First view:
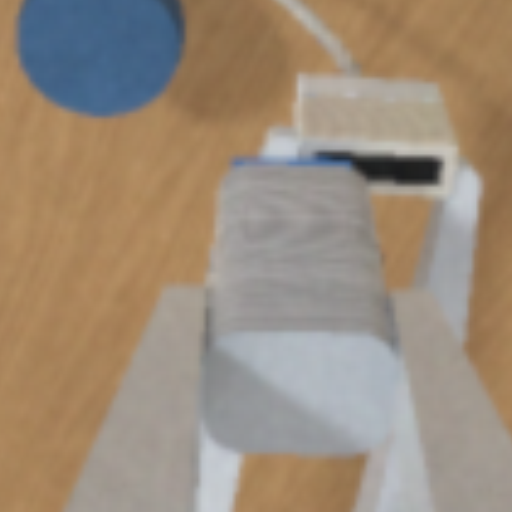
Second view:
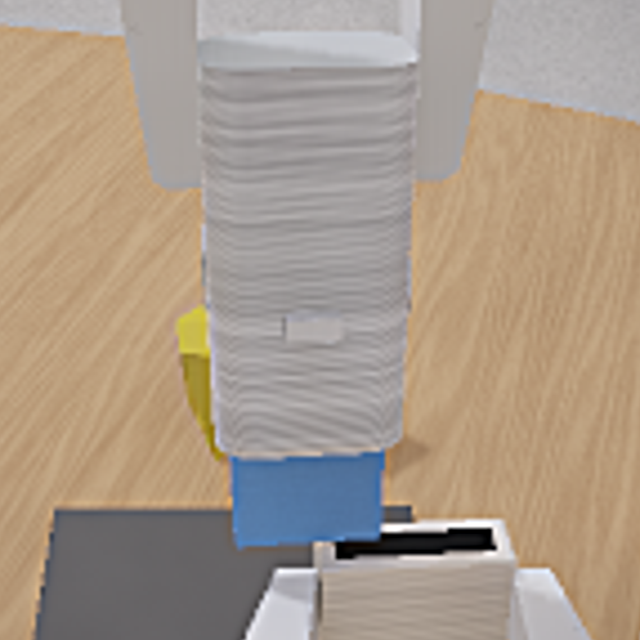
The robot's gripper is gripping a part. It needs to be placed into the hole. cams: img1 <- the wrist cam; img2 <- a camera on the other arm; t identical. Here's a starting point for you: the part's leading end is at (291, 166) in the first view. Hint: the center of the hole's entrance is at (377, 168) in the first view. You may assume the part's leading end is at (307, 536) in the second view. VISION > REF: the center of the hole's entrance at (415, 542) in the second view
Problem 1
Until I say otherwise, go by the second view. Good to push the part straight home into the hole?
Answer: Not yet. Move the part 15.9 mm to the right and 1.5 mm away from the viewer. Then push it straight in.
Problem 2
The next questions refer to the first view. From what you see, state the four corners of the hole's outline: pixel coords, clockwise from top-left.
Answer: (314, 150), (444, 157), (440, 186), (311, 179)
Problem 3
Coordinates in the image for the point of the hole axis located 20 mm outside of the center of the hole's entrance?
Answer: (387, 218)
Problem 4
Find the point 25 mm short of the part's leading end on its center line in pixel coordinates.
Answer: (293, 231)
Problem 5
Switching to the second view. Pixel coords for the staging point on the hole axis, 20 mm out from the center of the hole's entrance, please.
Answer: (421, 427)
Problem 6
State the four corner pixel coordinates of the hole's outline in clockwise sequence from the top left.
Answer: (333, 534), (490, 527), (498, 550), (336, 559)
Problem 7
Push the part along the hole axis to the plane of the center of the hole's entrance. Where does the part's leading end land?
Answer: (307, 546)
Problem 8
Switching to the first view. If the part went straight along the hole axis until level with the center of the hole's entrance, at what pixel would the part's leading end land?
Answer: (291, 162)
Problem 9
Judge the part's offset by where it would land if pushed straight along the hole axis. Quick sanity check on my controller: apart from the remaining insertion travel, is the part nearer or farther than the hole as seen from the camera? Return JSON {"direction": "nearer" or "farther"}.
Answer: {"direction": "nearer"}
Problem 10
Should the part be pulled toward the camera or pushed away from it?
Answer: pushed
